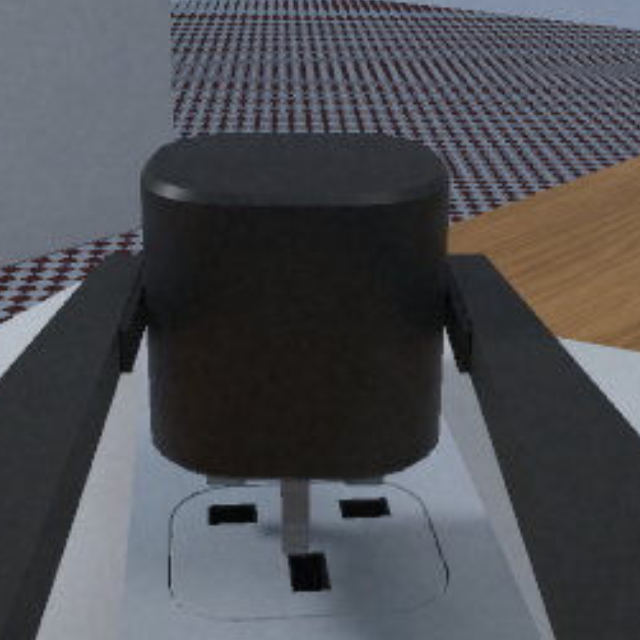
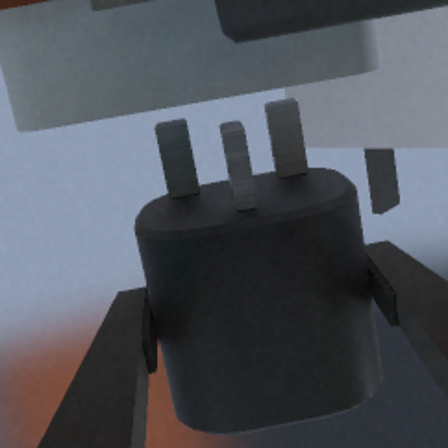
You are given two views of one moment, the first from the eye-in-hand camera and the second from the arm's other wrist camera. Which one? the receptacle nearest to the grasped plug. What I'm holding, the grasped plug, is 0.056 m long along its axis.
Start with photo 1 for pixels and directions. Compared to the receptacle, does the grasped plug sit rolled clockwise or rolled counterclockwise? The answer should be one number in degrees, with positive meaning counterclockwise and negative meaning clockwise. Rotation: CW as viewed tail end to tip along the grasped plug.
-5
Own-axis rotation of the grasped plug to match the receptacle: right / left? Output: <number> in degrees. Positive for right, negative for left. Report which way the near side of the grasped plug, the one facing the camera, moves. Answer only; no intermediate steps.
5
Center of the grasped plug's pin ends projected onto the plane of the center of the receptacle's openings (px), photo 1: (295, 554)
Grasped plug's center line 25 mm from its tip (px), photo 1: (295, 363)
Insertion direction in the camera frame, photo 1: [0.00, 0.95, 0.31]
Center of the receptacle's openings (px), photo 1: (304, 543)
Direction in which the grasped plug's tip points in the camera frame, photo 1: [0.00, 0.95, 0.31]
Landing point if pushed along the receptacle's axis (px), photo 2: (221, 78)
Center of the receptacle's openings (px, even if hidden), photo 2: (212, 78)
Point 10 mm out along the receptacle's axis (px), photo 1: (304, 487)
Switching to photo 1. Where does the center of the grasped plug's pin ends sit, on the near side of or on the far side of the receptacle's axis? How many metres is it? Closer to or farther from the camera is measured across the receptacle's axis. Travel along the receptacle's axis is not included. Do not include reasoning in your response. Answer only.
0.003 m to the near side
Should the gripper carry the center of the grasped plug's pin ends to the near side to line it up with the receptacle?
No
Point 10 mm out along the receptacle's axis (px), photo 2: (222, 130)
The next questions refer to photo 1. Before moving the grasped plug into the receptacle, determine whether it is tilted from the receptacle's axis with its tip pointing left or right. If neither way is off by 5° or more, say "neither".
neither
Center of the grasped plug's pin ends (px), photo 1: (295, 512)
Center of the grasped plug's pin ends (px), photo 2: (228, 118)
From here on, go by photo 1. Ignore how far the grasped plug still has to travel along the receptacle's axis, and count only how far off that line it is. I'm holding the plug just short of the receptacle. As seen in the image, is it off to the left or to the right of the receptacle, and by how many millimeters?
To the left, 1 mm
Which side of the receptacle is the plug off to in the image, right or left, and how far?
Left, 1 mm
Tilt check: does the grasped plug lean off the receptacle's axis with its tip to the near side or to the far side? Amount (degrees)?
0°
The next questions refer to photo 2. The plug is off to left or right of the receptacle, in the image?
Right
